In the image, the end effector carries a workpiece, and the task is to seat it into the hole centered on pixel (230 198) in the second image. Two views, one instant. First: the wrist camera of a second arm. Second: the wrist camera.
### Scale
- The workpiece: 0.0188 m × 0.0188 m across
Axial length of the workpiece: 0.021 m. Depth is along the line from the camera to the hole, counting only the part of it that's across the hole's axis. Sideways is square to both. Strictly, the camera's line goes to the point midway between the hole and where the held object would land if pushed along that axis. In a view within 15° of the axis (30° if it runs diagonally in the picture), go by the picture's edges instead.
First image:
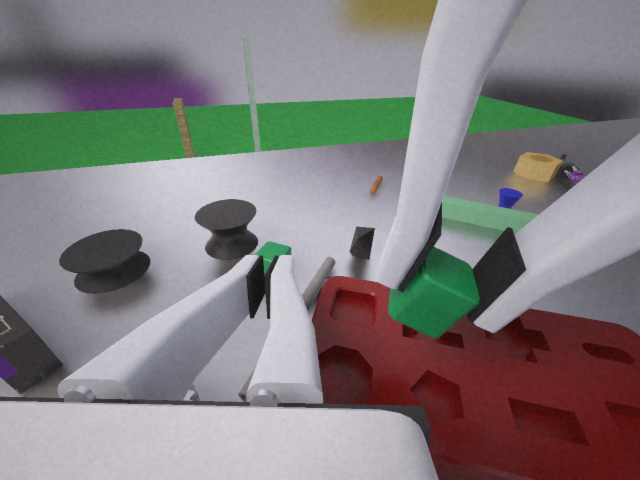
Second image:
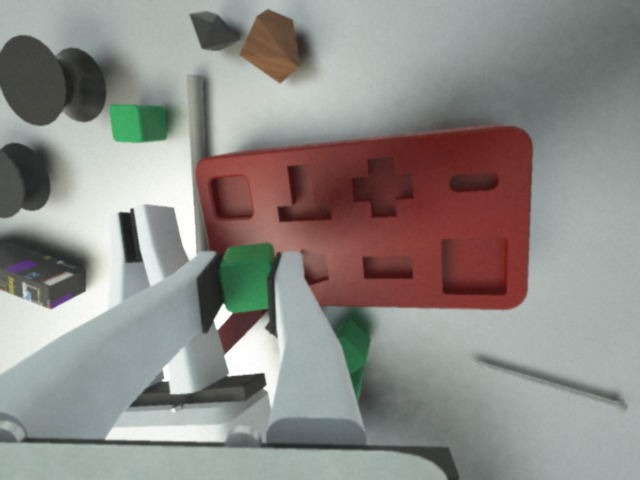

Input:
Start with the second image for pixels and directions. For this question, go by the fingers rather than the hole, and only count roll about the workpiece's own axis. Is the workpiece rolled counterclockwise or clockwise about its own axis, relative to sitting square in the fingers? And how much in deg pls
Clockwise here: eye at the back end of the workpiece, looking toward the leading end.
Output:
5° counterclockwise
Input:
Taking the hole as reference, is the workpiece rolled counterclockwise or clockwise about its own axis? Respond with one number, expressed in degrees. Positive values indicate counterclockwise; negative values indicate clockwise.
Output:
-1
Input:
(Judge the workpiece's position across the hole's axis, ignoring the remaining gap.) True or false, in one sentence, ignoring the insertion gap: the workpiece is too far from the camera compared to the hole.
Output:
False, it is not too far from the camera.
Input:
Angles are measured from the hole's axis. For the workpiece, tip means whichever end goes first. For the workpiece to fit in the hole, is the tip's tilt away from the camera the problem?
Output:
Yes
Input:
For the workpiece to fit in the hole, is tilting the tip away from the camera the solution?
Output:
No
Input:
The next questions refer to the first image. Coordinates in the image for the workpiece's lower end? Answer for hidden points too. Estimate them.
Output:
[412, 308]
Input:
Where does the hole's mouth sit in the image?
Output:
[354, 304]
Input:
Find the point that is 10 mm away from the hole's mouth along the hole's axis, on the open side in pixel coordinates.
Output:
[356, 290]
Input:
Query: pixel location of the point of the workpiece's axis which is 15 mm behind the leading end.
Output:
[438, 282]
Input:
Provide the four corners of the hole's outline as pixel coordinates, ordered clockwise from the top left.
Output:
[337, 287], [376, 294], [373, 325], [329, 316]
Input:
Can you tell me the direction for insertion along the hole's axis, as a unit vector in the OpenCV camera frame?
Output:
[-0.02, 0.81, 0.58]
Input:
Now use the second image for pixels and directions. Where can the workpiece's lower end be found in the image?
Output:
[252, 266]
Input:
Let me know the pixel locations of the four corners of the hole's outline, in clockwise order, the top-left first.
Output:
[208, 179], [246, 175], [252, 217], [215, 219]
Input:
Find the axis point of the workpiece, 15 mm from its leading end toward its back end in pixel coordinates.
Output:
[249, 280]
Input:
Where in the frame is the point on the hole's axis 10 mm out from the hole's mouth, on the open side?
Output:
[220, 202]
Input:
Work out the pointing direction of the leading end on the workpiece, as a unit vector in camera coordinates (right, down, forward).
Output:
[-0.09, -0.26, 0.96]
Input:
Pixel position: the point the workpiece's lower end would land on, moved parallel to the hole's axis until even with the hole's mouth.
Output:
[278, 243]
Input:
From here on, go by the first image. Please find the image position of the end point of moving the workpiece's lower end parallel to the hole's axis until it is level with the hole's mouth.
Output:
[397, 356]
